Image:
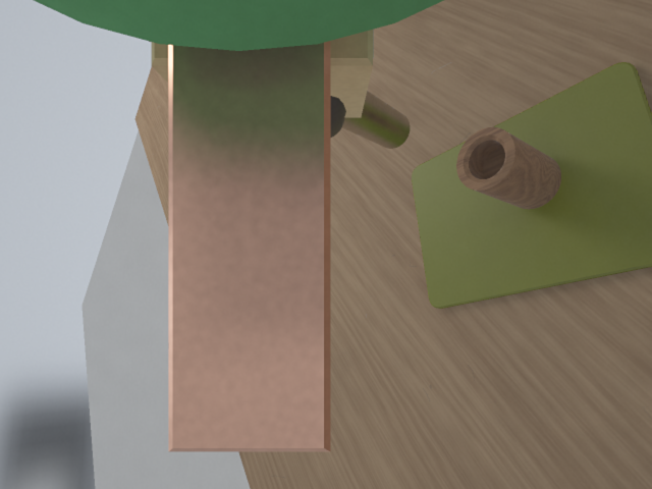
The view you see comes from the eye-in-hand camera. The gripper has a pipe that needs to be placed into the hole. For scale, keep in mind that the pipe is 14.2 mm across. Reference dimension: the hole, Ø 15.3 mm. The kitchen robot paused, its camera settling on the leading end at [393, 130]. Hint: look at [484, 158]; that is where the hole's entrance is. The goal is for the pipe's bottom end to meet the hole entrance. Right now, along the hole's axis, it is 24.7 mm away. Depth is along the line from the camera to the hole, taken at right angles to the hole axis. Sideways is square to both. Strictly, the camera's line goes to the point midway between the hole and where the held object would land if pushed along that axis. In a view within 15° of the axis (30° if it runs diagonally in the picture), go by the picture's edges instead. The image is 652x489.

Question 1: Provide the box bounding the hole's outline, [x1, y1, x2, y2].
[466, 139, 503, 178]

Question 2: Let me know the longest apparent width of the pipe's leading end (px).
38 px

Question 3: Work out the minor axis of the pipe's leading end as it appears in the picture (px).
32 px

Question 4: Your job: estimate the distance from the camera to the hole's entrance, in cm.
17.6 cm

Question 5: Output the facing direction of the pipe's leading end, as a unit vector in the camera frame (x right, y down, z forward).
[0.53, 0.00, 0.85]

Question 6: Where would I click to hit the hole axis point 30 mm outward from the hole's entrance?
[436, 135]

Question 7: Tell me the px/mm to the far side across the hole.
2.2

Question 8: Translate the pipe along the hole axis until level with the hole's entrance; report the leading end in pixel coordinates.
[431, 147]

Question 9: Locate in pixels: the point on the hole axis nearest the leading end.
[445, 140]

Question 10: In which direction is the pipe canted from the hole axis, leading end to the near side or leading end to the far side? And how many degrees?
far side, 20°

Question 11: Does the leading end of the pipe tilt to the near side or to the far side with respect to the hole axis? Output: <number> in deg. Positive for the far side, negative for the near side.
20

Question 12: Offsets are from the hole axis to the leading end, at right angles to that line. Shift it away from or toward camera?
Toward

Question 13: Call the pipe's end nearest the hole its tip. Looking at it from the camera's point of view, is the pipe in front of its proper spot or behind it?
behind
